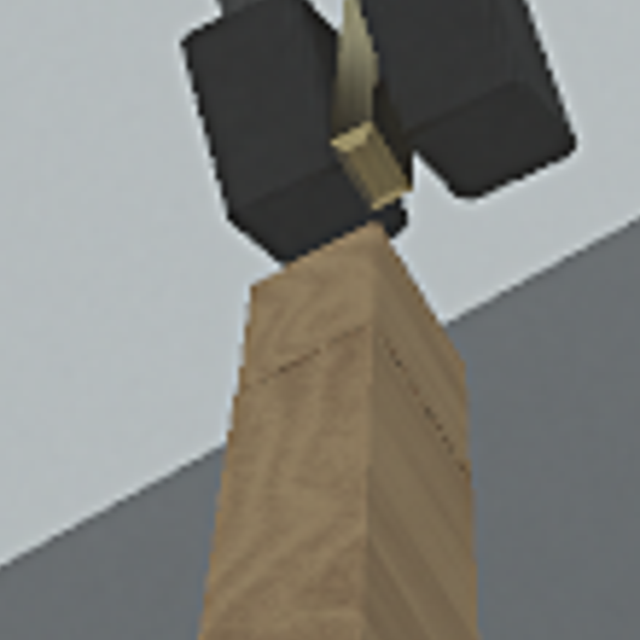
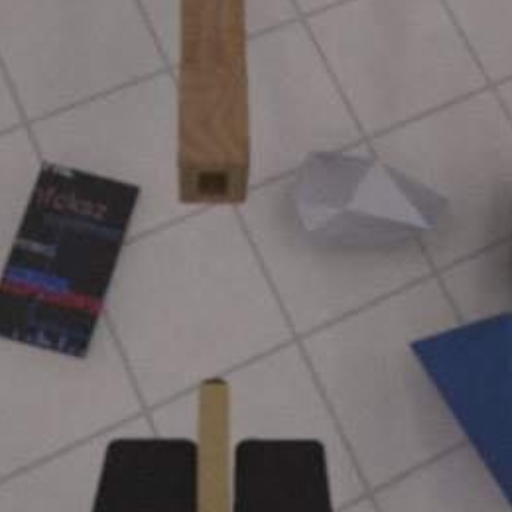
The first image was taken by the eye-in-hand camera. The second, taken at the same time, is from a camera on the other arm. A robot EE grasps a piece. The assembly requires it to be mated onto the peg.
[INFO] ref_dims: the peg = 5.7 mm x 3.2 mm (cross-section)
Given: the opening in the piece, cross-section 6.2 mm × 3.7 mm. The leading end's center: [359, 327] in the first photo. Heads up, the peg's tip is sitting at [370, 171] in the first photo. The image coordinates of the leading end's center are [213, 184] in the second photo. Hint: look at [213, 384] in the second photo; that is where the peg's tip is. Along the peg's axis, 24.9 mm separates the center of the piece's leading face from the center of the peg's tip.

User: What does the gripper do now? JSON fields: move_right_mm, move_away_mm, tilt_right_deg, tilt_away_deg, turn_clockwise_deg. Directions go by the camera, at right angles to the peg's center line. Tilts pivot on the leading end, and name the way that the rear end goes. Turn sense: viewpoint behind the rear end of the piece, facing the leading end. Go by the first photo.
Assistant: {"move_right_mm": 0.1, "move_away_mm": 0.1, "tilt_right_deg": 0, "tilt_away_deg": 0, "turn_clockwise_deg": 0}
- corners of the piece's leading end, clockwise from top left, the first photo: [246, 284], [377, 217], [470, 370], [341, 435]
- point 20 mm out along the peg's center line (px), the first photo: [363, 295]
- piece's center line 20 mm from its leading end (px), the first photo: [351, 494]
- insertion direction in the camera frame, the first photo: [-0.05, -0.31, 0.95]
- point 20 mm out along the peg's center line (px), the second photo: [213, 220]
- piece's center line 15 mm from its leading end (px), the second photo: [212, 84]
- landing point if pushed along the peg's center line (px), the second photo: [213, 383]
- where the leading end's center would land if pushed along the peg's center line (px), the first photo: [369, 169]
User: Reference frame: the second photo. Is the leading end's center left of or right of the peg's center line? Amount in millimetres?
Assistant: 0.0 mm
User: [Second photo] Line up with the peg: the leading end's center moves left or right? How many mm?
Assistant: 0.0 mm
